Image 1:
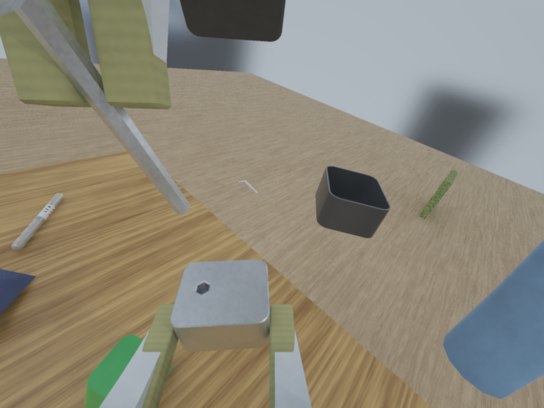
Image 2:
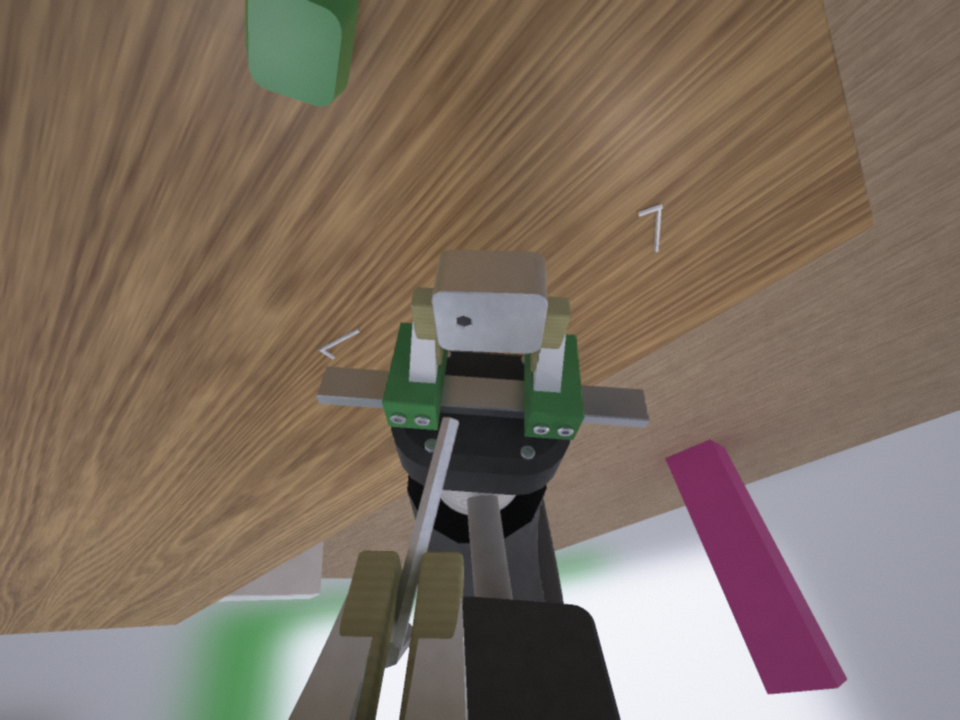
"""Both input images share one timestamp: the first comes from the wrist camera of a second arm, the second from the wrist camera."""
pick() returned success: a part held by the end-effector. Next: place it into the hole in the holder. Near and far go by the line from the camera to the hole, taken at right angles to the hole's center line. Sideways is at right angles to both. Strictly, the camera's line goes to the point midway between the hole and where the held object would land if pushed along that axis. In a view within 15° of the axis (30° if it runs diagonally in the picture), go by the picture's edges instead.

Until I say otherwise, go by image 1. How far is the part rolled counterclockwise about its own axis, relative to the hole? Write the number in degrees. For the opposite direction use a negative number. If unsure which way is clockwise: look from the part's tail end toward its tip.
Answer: -2

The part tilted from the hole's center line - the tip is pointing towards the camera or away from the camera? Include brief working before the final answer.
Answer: If it were straight, the part would be seen about 55° from end-on
It's seen about 46° from end-on
Its tail end leans 55 - 46 = 9° towards the camera, so its tip points away from the camera
Final answer: Away

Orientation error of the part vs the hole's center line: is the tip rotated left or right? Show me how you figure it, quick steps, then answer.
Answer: Tip at [183, 209]
30 mm back along its center line: [99, 95]
If it were straight, that would be at [146, 77]
The difference has a component of 50.0 px left
At about 6.67 px/mm, that's 50.0 / 6.67 = 7.5 mm
Its tail end leans asin(7.5 / 30) = 14° that way, so its tip points right
Final answer: Right

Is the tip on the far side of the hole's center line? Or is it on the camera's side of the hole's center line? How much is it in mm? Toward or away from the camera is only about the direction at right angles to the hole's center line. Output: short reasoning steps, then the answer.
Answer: Image 1: tip at [183, 209], hole at [202, 287]
Image 2: tip at [451, 419], hole at [463, 322]
Let g be the gap along the axis, d the offset away from image 1's camera, and s the offset to the right in image 1
s ≈ 0.9 mm
In image 1 it looks 19.8 mm out along the axis: 0.6 g + 0.8 d - 0.01 s = 19.8
In image 2 it looks 21.0 mm out along the axis: 0.75 g - 0.57 d - 0.33 s = 21.0
Solving: g = 30.1 mm, d = 2.2 mm
Final answer: 2.2 mm to the far side

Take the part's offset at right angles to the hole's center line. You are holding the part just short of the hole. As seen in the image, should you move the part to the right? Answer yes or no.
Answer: No

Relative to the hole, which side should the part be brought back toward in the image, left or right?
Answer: Left

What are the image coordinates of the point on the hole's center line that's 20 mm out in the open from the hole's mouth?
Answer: [189, 243]

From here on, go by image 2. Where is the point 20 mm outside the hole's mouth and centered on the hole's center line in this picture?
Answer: [456, 386]

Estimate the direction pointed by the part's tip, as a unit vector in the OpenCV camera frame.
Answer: [0.22, -0.91, 0.36]

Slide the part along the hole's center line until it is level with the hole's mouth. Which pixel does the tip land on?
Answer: [463, 316]

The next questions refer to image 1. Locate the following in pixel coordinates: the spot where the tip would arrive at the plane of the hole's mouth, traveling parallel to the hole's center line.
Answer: [203, 281]
